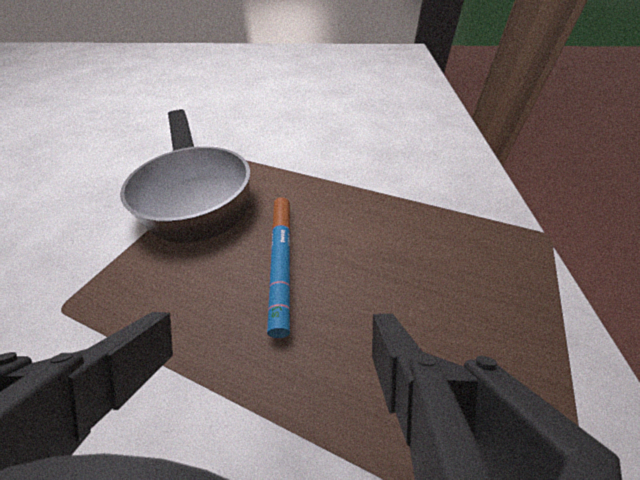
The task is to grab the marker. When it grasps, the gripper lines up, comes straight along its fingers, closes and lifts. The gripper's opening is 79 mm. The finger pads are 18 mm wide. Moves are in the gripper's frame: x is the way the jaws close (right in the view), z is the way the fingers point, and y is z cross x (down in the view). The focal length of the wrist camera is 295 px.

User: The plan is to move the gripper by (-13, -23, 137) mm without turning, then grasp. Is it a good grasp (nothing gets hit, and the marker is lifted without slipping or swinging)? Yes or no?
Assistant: No
